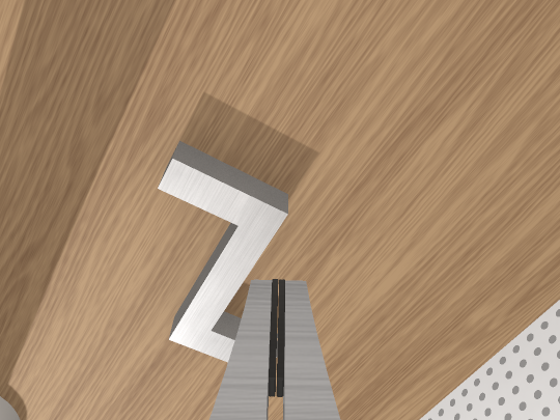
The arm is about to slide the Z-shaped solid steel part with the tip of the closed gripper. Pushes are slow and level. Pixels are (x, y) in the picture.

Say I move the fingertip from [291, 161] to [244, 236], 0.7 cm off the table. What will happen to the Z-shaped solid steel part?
It slides along with almost no turn.

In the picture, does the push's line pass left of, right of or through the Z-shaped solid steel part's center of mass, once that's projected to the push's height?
Through it

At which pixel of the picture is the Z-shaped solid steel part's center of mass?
[225, 270]

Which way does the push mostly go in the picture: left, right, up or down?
down
